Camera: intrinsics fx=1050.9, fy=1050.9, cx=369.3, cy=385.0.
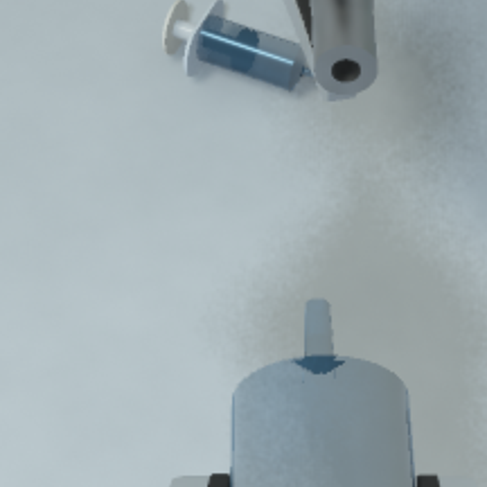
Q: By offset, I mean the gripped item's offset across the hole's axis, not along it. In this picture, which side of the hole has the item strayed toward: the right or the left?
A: It has strayed toward the left.
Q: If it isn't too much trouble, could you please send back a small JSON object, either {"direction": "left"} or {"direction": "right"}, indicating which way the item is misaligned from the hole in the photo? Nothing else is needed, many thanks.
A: {"direction": "left"}
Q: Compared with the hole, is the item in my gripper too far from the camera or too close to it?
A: It's too close to the camera.
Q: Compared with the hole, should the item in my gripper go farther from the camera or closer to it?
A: It should go farther from the camera.
